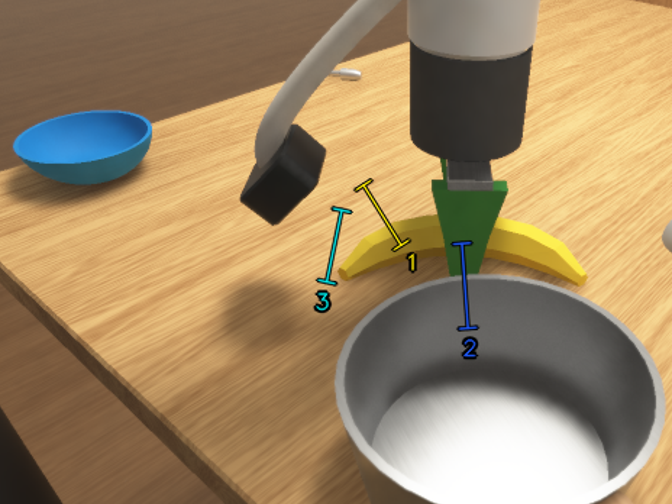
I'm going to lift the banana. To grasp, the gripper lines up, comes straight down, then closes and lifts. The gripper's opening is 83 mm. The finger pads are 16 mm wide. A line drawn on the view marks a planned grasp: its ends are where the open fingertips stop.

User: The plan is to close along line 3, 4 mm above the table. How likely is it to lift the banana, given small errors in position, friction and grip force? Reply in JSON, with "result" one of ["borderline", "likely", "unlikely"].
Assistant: {"result": "unlikely"}
